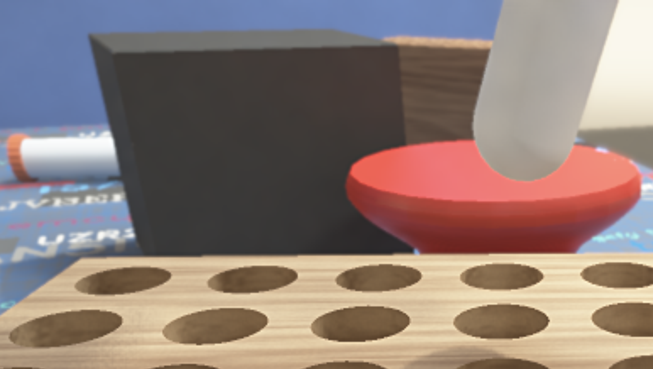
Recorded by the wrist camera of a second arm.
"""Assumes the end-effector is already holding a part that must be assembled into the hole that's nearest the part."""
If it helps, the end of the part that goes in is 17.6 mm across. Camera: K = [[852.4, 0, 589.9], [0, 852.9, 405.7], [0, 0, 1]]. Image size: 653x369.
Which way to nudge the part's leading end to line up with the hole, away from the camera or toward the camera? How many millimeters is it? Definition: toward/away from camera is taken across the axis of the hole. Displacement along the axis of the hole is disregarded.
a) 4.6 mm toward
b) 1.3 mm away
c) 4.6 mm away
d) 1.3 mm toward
b
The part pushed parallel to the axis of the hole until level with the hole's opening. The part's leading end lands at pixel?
(514, 323)
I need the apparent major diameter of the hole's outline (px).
96
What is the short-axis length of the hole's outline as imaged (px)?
35
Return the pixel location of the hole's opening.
(501, 320)
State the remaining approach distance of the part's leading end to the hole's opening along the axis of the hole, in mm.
27.5 mm
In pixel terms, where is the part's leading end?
(510, 177)
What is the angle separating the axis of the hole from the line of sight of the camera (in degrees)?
68
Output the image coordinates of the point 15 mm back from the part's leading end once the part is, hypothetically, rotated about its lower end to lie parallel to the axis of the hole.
(508, 86)
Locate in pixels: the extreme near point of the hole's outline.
(501, 339)
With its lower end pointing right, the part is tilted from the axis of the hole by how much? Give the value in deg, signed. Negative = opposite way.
-17
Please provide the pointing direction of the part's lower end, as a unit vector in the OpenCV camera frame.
[-0.32, 0.84, 0.45]
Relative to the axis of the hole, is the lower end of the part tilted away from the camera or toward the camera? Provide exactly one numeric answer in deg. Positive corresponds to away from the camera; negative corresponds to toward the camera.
2
